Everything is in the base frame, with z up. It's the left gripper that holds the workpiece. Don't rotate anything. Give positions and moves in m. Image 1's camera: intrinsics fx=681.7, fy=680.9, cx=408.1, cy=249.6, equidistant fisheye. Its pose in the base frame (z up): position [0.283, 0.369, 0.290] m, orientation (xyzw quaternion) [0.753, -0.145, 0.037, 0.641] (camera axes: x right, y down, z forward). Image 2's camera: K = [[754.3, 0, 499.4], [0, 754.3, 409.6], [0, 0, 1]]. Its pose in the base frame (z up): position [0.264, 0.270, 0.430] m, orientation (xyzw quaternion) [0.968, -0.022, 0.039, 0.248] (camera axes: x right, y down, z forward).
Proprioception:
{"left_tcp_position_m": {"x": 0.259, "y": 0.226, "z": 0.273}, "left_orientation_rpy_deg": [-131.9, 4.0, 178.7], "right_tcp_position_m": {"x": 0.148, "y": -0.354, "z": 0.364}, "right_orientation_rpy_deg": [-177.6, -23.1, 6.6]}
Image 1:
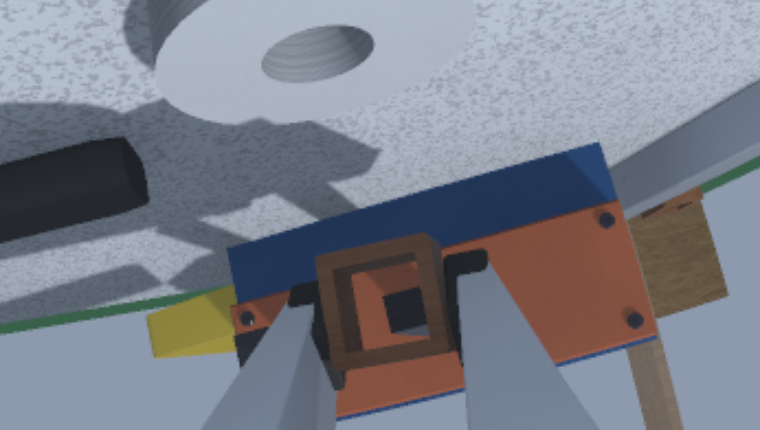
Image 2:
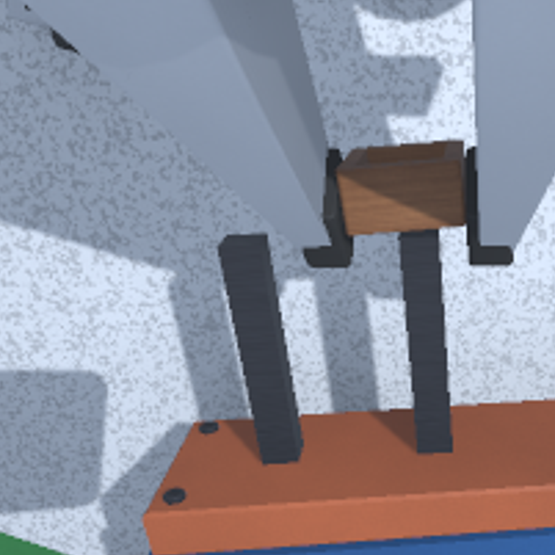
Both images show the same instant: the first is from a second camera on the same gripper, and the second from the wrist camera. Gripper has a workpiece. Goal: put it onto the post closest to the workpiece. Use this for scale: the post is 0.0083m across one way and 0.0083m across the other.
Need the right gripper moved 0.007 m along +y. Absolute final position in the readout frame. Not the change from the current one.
{"x": 0.148, "y": -0.347, "z": 0.364}
